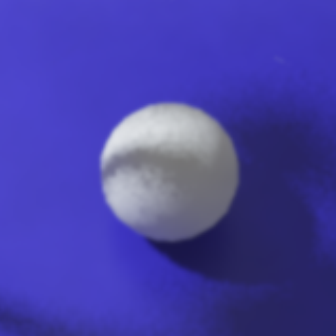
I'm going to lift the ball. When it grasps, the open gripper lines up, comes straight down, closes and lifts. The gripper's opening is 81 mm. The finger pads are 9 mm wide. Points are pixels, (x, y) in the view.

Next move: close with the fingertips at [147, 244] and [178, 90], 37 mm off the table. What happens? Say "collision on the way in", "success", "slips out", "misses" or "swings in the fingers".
success
